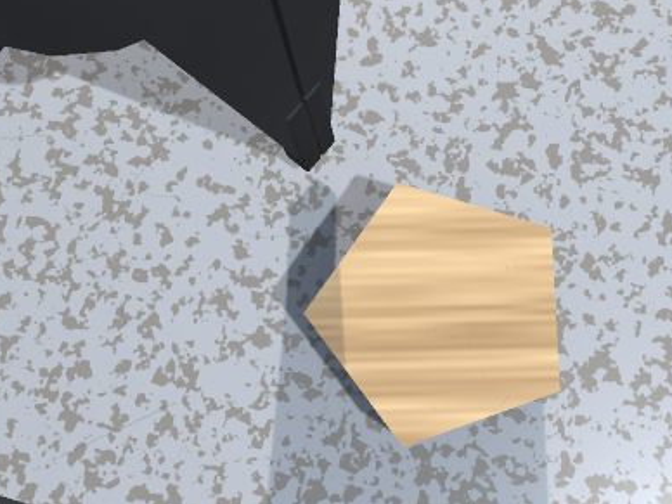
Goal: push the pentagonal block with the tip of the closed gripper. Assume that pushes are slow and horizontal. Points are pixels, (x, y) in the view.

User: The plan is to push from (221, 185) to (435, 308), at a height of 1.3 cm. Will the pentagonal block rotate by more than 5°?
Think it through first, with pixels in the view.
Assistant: In the view, it goes mostly right.
The center of mass is at (440, 313).
The push's line passes through the center of mass.
Pushing right, through the center of mass, slides it with almost no turn.
Answer: No
